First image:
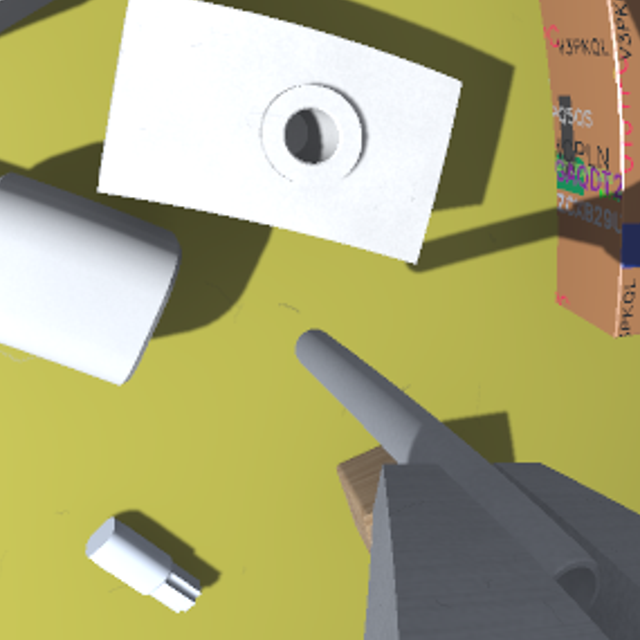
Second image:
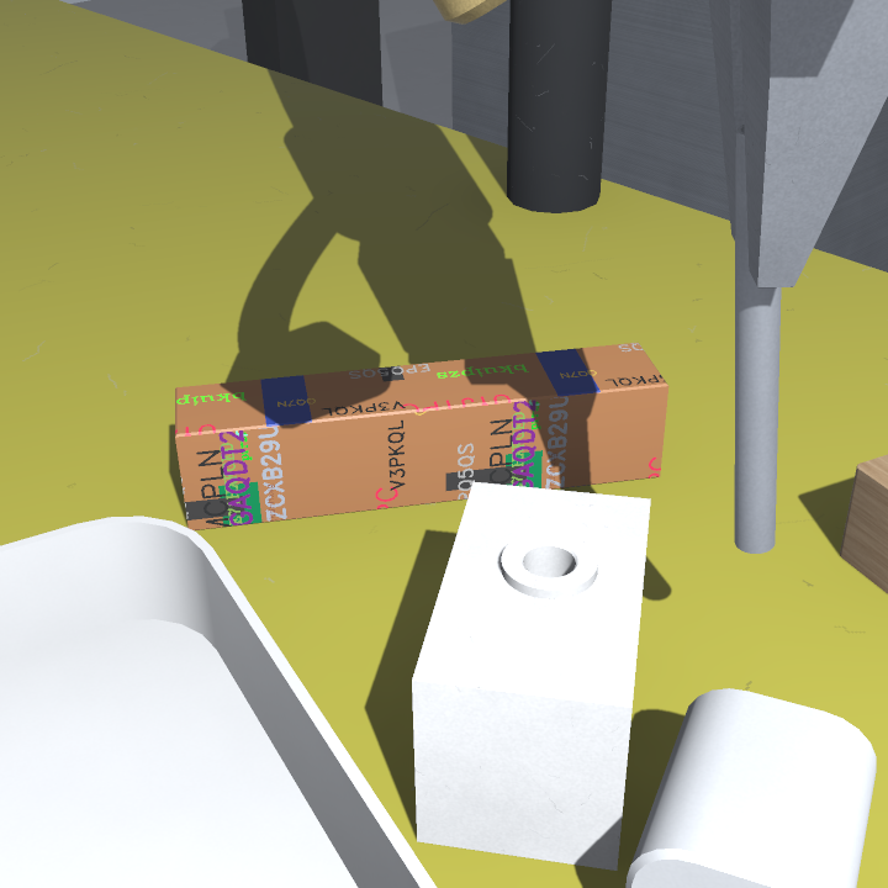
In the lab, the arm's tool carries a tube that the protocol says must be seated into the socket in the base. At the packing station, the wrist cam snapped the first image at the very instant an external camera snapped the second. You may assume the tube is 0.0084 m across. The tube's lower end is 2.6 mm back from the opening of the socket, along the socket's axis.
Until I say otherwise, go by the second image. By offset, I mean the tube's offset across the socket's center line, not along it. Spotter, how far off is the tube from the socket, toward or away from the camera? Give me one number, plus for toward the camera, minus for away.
-11 mm
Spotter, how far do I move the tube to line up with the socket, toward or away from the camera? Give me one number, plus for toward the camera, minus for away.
+11 mm
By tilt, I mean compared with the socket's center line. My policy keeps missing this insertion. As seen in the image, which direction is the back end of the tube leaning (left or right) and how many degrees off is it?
Left, 6 degrees
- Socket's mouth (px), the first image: [313, 136]
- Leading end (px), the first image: [314, 348]
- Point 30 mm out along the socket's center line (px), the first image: [370, 145]
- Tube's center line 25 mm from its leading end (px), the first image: [354, 383]
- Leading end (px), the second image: [754, 541]
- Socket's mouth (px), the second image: [549, 559]
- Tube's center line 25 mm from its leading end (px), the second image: [756, 442]
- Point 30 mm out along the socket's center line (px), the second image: [554, 439]
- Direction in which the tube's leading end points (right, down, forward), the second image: [0.12, 0.84, 0.52]
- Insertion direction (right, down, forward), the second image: [0.01, 0.85, 0.53]
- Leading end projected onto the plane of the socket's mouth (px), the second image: [753, 551]
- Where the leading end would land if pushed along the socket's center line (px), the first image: [310, 344]
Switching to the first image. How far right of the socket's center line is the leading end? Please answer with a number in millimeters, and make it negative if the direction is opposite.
4
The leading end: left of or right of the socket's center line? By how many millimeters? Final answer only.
4 mm right
